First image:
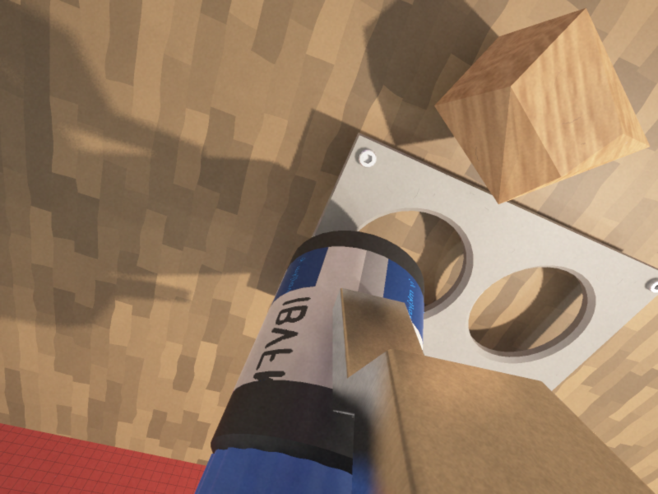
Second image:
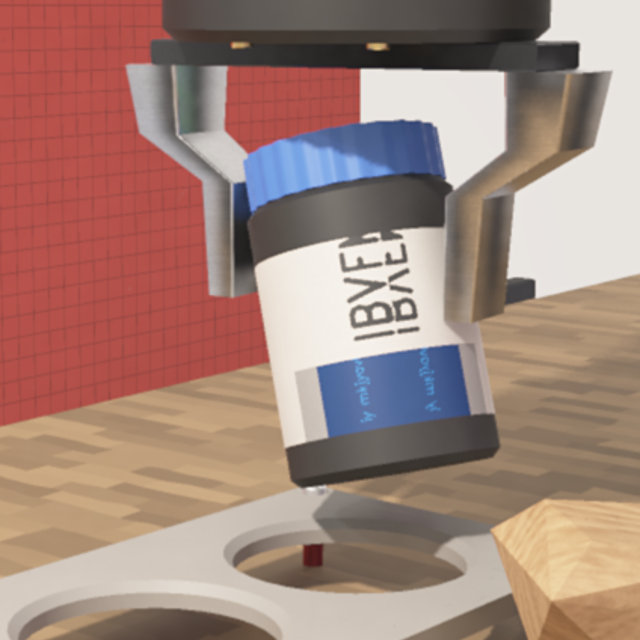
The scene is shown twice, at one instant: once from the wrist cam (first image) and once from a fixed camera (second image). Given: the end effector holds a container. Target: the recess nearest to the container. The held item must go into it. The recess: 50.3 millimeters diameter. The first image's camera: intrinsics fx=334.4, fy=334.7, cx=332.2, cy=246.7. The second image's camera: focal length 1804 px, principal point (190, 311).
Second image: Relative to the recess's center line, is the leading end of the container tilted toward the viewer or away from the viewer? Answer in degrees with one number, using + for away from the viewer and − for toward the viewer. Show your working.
If it were straight, the container would be seen about 75° from end-on
It's seen about 91° from end-on
Its rear end leans 91 - 75 = 16° away from the viewer, so its leading end points toward the viewer
Final answer: -16
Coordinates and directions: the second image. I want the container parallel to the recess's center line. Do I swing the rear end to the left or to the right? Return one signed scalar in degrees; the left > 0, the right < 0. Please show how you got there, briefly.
Leading end at (396, 473)
50 mm back along its center line: (358, 254)
If it were straight, that would be at (400, 251)
The difference has a component of 41.7 px to the left
At about 4.53 px/mm, that's 41.7 / 4.53 = 9.2 mm
Its rear end leans asin(9.2 / 50) = 11° that way, so its leading end points to the right
Final answer: -11
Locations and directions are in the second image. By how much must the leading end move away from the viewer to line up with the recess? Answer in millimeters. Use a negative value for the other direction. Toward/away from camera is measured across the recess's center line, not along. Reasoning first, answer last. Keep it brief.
The second image: leading end at (396, 473), recess at (349, 553)
The first image: leading end at (355, 278), recess at (404, 271)
Let g be the gap along the axis, d the offset away from the second image's camera, and s the offset to the right in the second image
s ≈ 10.1 mm
In the second image it looks 18.0 mm out along the axis: 0.96 g + 0.3 d = 18.0
In the first image it looks -16.8 mm across the axis (right is positive): -0.99 d + 0.14 s = -16.8
Solving: g = 13.0 mm, d = 18.4 mm
Final answer: -18.4
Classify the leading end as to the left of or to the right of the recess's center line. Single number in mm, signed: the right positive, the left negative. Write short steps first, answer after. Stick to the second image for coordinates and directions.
Leading end at (396, 473), recess at (349, 553)
Gap along the axis ≈ 13.2 mm
Pushed straight in, it lands at (395, 530)
Its miss has a component of 46.1 px to the right
Scale that way ≈ 4.58 px/mm
Offset = 46.1 / 4.58 = 10.1 mm
Final answer: 10.1
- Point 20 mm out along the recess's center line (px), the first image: (414, 302)
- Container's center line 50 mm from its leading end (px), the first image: (322, 425)
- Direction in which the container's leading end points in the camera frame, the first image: [0.22, -0.66, 0.72]
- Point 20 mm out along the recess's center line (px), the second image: (350, 462)
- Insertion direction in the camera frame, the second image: [0.00, 0.99, 0.17]
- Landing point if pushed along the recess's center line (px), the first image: (353, 259)
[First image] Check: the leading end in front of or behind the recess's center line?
In front
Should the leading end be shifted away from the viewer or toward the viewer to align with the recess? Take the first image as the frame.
Away
